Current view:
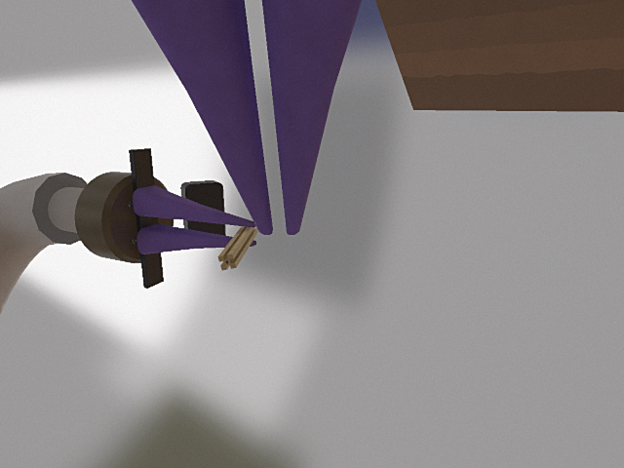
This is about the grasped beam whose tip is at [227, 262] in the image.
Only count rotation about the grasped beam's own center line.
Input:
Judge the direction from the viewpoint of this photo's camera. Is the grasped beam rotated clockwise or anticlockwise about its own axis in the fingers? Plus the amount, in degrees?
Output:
12 degrees anticlockwise

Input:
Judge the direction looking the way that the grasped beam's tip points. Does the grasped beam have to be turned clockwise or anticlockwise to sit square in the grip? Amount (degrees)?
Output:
12 degrees anticlockwise

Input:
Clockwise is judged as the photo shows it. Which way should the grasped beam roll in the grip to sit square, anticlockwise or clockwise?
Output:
clockwise
